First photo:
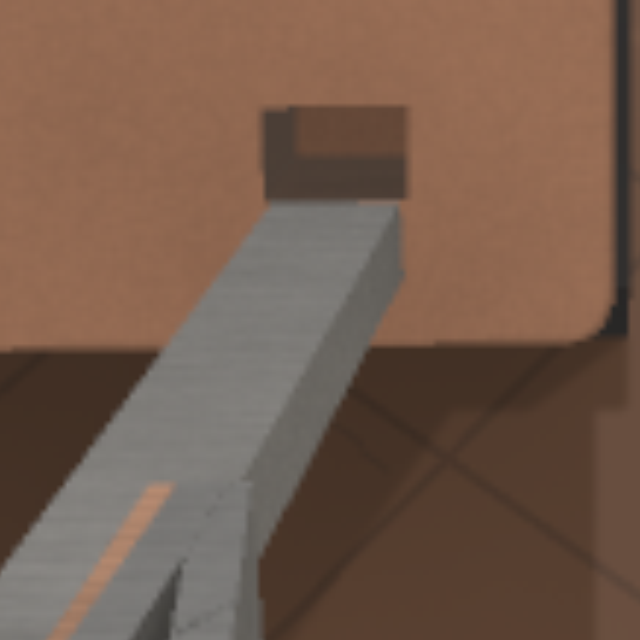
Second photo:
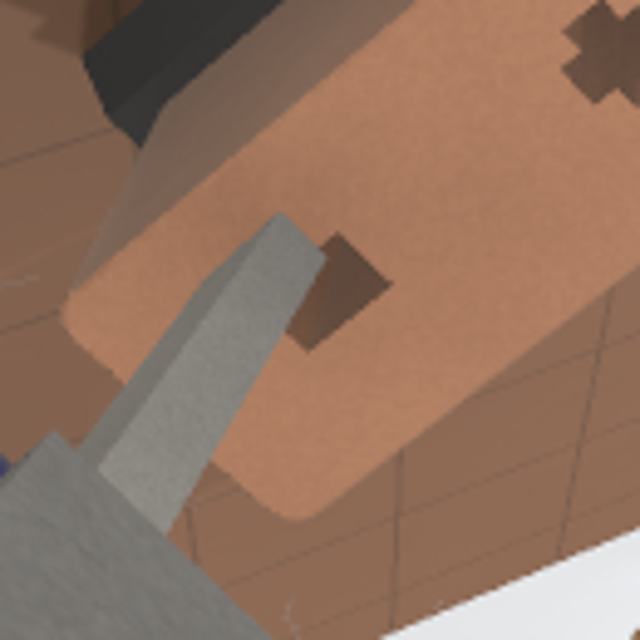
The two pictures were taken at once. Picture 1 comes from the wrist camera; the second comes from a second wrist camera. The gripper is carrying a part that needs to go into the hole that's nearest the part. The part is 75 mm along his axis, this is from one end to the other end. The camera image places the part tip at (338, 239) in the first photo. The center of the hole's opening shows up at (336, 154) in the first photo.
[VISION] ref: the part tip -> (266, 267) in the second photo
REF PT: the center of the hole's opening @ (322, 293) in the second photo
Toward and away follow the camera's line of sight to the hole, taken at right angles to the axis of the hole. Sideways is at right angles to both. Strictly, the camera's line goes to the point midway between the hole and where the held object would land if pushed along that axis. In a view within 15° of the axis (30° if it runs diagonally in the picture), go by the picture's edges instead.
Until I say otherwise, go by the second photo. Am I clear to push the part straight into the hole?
Not yet. Swing the part's rear end 5° to the right and 10° away from the viewer, pivoting on its leading end. Move the part 4.9 mm to the right and 2.4 mm away from the viewer. Then guide it straight in.
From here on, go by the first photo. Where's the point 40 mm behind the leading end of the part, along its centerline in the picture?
(198, 464)
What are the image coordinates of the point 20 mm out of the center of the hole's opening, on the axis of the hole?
(312, 191)
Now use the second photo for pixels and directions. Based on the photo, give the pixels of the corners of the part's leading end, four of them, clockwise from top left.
(204, 278), (281, 208), (328, 255), (251, 324)
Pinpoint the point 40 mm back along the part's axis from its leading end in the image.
(145, 449)
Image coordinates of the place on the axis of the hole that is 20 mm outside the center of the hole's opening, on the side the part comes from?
(285, 421)
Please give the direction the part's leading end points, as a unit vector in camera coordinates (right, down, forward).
[-0.02, -0.26, 0.97]
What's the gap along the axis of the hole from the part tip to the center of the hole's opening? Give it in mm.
2.9 mm
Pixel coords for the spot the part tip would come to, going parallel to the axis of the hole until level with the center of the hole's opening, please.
(272, 250)
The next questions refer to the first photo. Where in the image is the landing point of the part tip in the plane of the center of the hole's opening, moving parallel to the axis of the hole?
(341, 233)
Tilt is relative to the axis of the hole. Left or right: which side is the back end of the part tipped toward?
Left
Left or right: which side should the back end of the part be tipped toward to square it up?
Right
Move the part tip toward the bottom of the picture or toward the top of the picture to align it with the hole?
Up
